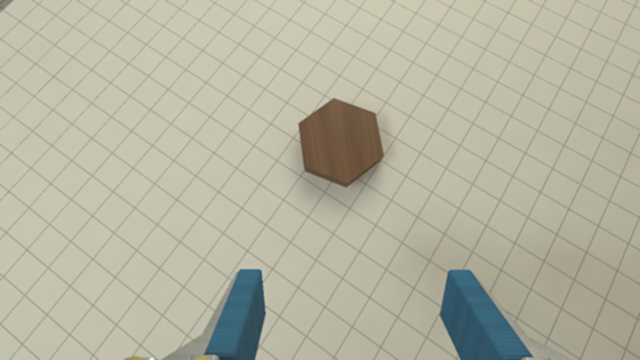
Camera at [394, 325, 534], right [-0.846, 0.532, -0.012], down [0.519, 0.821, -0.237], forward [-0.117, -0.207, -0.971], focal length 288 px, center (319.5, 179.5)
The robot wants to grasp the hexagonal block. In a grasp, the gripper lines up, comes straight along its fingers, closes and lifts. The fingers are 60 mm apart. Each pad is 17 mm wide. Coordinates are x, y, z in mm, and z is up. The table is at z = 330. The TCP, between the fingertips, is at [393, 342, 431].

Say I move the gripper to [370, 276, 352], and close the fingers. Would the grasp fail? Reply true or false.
true
